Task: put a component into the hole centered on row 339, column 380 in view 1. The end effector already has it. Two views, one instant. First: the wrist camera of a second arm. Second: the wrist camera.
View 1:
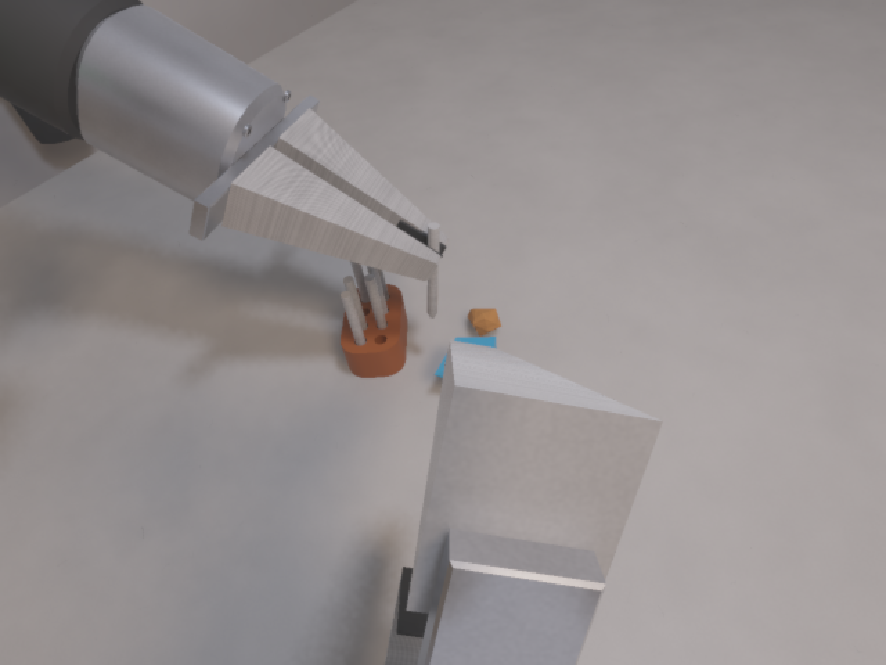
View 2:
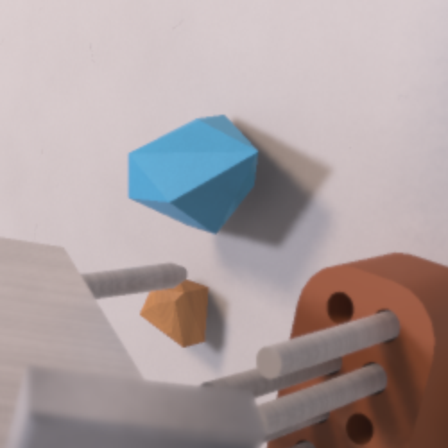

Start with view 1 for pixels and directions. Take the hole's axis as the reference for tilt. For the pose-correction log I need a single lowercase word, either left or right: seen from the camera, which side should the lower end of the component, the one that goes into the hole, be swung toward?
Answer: right
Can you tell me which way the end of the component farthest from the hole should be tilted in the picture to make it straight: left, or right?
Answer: Left
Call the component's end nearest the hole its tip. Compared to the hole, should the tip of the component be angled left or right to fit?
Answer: Right.
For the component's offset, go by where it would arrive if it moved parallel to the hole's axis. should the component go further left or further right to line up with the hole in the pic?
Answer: further left
